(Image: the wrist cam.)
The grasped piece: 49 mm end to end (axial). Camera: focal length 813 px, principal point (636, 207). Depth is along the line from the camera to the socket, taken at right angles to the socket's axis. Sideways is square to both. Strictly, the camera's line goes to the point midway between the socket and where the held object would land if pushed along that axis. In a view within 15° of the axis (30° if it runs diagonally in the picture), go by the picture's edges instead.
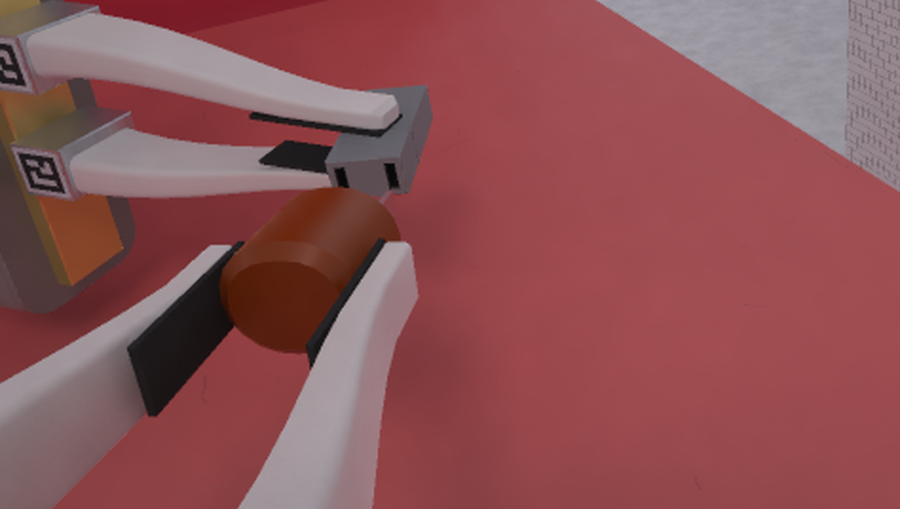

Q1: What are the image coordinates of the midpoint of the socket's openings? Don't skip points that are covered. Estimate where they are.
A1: (367, 178)
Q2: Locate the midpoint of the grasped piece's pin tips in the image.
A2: (366, 203)
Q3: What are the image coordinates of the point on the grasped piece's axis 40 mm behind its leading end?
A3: (304, 283)
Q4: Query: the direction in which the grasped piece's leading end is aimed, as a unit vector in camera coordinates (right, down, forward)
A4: [0.00, -0.40, 0.92]
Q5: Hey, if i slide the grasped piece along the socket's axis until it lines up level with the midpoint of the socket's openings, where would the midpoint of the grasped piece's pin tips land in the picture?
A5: (378, 175)
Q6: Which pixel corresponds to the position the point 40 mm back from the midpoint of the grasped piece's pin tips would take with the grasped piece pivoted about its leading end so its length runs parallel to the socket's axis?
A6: (327, 300)
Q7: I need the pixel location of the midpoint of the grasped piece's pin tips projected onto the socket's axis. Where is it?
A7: (354, 207)
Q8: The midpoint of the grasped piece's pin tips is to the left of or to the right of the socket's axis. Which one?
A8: right
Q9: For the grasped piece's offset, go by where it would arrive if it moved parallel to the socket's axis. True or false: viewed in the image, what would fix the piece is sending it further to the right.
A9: False
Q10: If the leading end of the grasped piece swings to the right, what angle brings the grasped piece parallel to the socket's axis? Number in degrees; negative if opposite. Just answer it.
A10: -8
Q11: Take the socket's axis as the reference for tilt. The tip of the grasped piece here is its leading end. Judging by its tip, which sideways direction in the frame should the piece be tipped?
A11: Left
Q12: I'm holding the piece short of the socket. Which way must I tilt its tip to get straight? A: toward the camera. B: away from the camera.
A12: A
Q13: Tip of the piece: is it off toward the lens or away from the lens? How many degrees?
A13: Away from the lens, 3°
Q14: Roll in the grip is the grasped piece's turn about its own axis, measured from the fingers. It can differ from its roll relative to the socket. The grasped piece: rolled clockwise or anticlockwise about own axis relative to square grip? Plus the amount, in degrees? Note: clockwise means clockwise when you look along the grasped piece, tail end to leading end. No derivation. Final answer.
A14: anticlockwise, 3°
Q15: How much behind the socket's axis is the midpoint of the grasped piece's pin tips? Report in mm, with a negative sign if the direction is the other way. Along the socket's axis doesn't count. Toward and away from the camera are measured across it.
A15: -2.2
